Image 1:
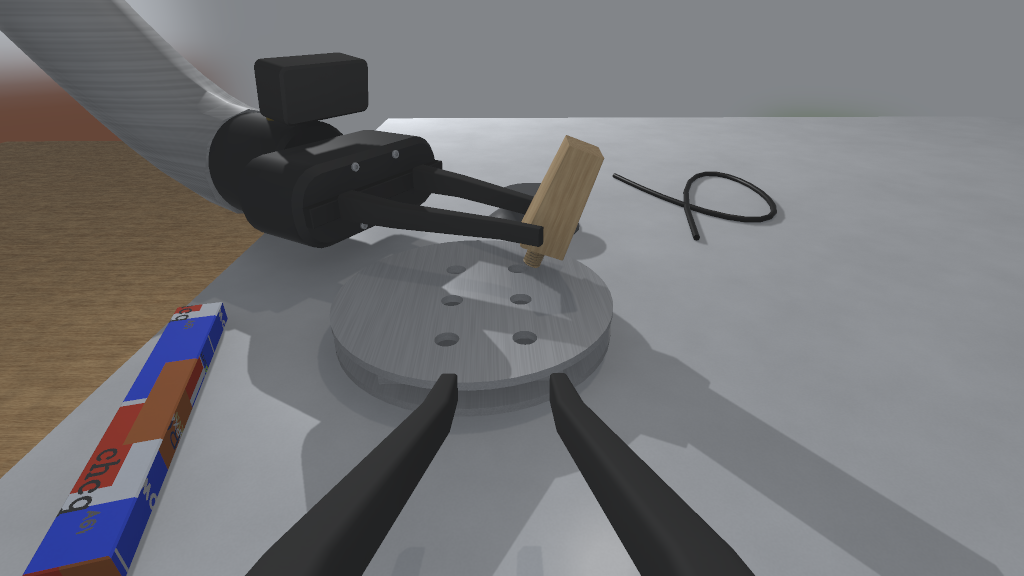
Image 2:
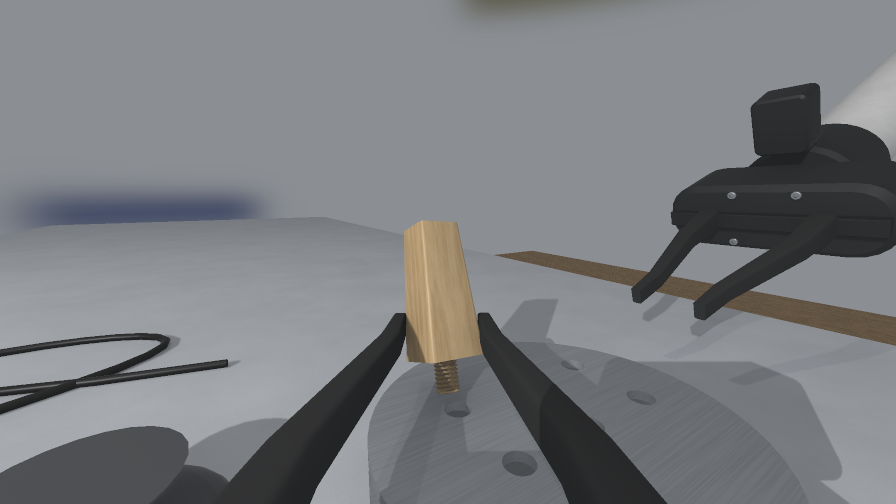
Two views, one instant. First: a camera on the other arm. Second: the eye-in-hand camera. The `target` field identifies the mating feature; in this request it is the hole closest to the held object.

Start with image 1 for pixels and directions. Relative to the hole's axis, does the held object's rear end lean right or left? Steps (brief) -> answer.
Leading end at (531, 262)
50 mm back along its center line: (569, 180)
If it were straight, that would be at (533, 171)
The difference has a component of 36.1 px right
At about 2.04 px/mm, that's 36.1 / 2.04 = 17.7 mm
Its rear end leans asin(17.7 / 50) = 21° that way, so its leading end points left
=> Right
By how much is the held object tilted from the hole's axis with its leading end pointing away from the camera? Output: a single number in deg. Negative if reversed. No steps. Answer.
4
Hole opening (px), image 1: (517, 268)
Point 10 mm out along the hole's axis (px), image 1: (517, 251)
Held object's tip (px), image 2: (448, 391)
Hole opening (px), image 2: (457, 409)
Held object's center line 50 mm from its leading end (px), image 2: (434, 267)
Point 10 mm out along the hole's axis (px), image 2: (458, 384)
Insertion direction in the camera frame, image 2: [0.00, 0.99, 0.16]
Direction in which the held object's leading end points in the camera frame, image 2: [0.12, 0.98, -0.19]
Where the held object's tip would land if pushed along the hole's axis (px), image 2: (448, 399)
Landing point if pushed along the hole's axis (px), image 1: (531, 268)
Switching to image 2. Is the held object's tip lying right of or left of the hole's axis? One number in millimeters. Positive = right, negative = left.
-3.7
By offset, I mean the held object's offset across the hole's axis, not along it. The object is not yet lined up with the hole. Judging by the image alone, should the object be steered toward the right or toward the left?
Toward the right
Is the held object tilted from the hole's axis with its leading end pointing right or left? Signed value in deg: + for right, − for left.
7
